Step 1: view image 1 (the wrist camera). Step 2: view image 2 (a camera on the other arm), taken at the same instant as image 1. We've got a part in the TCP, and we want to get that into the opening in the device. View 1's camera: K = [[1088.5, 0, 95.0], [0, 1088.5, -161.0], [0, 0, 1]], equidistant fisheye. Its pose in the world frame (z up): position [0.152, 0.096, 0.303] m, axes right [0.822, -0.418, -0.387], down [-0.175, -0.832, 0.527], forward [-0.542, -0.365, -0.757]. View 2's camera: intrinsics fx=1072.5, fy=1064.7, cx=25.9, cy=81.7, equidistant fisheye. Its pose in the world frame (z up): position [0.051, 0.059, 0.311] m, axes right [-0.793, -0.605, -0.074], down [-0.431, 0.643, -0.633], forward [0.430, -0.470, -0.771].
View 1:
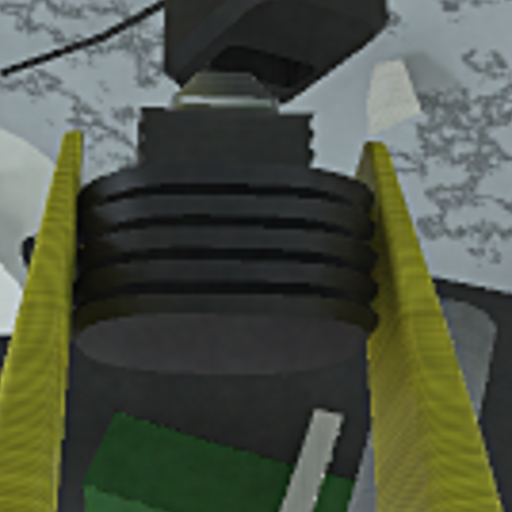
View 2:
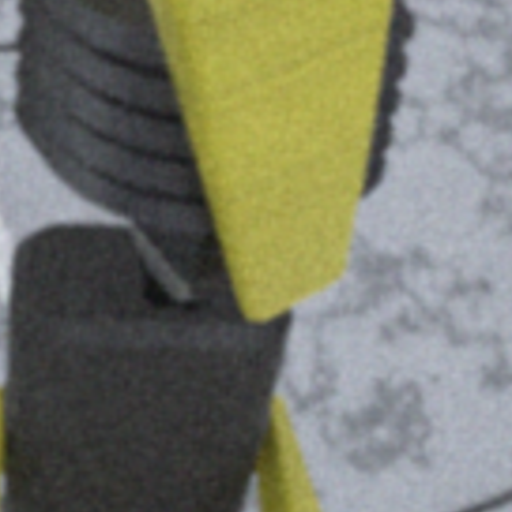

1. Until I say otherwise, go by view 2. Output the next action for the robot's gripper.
Twist the part 24° clockwise, as seen from its tail end. Shift the part 7 mm away from the viewer. Then guide it straight in.
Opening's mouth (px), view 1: (263, 67)
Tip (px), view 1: (223, 79)
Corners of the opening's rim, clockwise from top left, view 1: (204, 66), (231, 42), (321, 67), (291, 89)
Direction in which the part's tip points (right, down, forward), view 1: [0.06, -0.77, 0.63]
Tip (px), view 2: (176, 278)
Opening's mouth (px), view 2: (174, 270)
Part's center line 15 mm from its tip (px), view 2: (192, 170)
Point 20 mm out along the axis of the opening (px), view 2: (193, 133)
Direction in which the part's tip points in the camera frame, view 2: [-0.04, 0.89, 0.45]
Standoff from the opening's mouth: 4 mm
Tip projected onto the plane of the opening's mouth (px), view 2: (172, 305)
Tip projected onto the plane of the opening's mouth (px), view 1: (224, 53)
